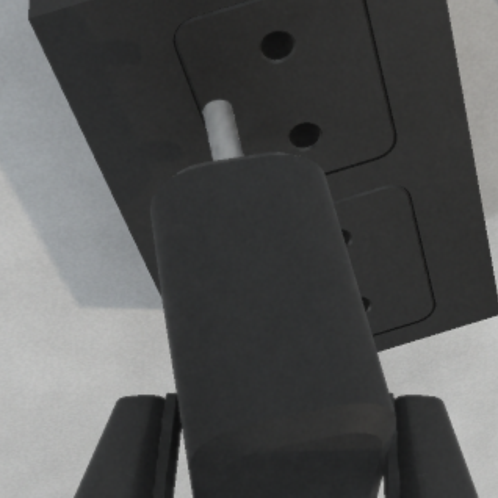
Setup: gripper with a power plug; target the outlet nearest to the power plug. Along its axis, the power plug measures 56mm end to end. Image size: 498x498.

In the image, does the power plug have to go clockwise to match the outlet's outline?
No.
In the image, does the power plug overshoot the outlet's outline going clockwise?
Yes.
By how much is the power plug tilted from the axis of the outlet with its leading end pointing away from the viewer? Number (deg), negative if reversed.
-14.2
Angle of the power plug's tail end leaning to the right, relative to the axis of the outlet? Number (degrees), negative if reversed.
0.4
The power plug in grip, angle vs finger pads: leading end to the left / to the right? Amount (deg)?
13.0° left
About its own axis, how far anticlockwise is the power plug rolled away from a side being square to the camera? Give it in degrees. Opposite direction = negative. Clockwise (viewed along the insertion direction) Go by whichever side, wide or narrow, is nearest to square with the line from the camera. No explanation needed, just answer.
-6.2
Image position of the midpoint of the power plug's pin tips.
(218, 146)
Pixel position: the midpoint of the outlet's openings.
(291, 93)
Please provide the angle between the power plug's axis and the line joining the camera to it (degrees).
51.8
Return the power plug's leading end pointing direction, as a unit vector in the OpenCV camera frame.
[-0.23, -0.75, 0.62]
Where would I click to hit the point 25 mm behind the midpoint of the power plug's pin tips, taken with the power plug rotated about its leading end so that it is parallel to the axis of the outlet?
(239, 256)
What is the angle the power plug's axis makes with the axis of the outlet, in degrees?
14.2
